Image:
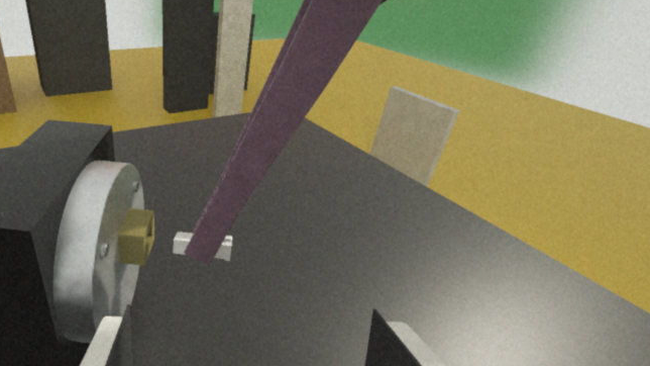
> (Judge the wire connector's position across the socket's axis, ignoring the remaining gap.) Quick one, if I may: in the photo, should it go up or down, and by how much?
Up, 0.6 mm
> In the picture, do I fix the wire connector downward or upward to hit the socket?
Fix it upward in the picture.
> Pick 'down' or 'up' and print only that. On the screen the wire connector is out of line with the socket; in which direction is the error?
down
